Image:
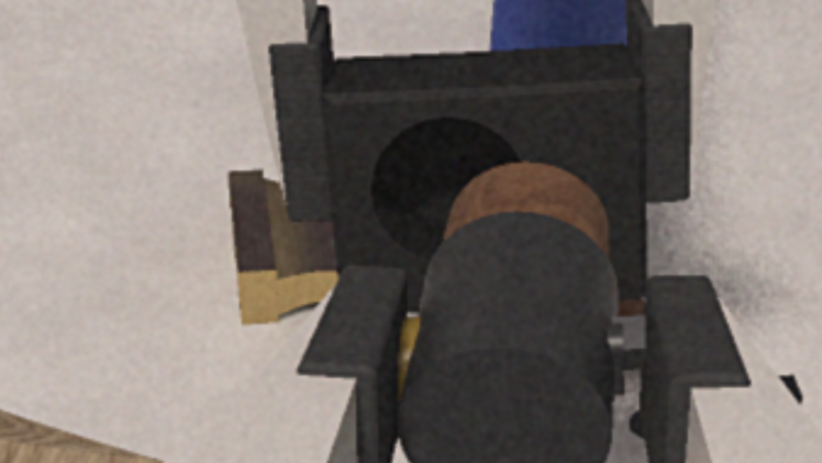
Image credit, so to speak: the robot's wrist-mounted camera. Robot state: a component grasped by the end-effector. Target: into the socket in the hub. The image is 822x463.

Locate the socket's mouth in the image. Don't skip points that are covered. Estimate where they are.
(448, 191)
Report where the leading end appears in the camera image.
(528, 230)
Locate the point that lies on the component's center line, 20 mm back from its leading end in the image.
(520, 300)
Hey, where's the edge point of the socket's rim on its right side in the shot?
(526, 185)
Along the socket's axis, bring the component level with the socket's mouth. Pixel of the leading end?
(522, 191)
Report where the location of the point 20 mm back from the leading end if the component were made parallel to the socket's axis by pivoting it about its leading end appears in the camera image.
(537, 284)
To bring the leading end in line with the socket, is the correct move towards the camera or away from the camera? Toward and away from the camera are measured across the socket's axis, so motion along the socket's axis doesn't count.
Towards
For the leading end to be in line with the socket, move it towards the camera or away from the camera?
Towards
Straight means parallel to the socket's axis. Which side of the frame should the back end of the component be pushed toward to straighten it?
Right
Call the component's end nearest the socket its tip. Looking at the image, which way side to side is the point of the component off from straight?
Right
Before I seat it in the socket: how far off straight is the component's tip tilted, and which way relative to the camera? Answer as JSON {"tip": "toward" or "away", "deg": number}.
{"tip": "toward", "deg": 7}
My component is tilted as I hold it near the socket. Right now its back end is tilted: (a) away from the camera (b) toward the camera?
a
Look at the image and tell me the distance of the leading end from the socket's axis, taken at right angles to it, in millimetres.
12
